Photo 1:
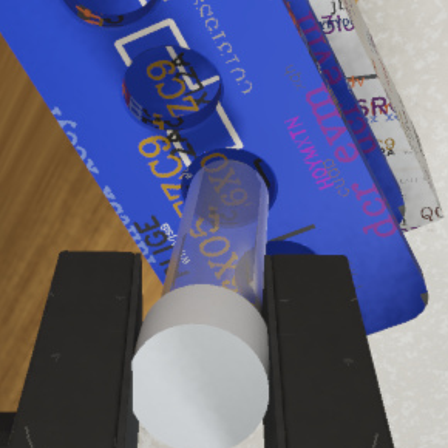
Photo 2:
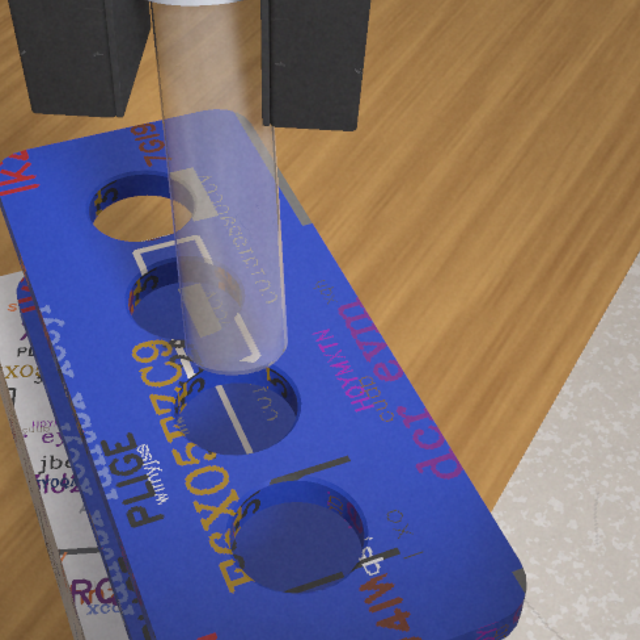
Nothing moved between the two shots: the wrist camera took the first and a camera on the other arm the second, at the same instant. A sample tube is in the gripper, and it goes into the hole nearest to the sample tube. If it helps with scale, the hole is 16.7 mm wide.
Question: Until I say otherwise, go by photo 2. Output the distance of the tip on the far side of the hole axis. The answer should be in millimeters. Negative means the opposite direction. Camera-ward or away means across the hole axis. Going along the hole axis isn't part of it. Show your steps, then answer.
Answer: Photo 2: tip at (237, 350), hole at (236, 404)
Photo 1: tip at (228, 195), hole at (228, 188)
Let g be the gap along the axis, d the offset away from photo 2's camera, and s the offset to the right in photo 2
s ≈ 0.4 mm
In photo 2 it looks 7.0 mm out along the axis: 0.66 g + 0.75 d = 7.0
In photo 1 it looks 1.2 mm out along the axis: 0.6 g - 0.8 d - 0.08 s = 1.2
Solving: g = 6.7 mm, d = 3.5 mm
Final answer: 3.5

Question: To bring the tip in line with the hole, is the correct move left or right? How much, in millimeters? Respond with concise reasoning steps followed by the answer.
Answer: Tip at (237, 350), hole at (236, 404)
Gap along the axis ≈ 6.7 mm
Pushed straight in, it lands at (238, 384)
Its miss has a component of 3.1 px right
Scale that way ≈ 7.37 px/mm
Offset = 3.1 / 7.37 = 0.4 mm
Final answer: left, 0.4 mm

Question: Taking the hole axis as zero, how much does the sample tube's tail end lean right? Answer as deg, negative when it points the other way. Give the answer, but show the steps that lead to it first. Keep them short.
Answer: Tip at (237, 350)
30 mm back along its center line: (220, 140)
If it were straight, that would be at (231, 173)
The difference has a component of 10.2 px left
At about 8.32 px/mm, that's 10.2 / 8.32 = 1.2 mm
Its tail end leans asin(1.2 / 30) = 2° that way, so its tip points right
Final answer: -2

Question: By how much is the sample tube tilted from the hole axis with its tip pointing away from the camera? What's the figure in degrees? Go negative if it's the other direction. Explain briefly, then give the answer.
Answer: Tip at (237, 350)
30 mm back along its center line: (220, 140)
If it were straight, that would be at (231, 173)
The difference has a component of 41.7 px away from the camera
At about 5.11 px/mm, that's 41.7 / 5.11 = 8.2 mm
Its tail end leans asin(8.2 / 30) = 16° that way, so its tip points toward the camera
Final answer: -16
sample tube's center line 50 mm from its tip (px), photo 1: (204, 349)
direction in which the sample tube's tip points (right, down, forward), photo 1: [0.10, -0.19, 0.98]
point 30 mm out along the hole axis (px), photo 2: (230, 236)
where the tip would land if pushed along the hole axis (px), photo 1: (227, 172)

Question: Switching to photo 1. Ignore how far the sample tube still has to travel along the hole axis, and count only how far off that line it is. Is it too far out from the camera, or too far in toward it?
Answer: Too far in toward the camera, 3.5 mm.

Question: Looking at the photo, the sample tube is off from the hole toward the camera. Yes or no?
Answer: Yes
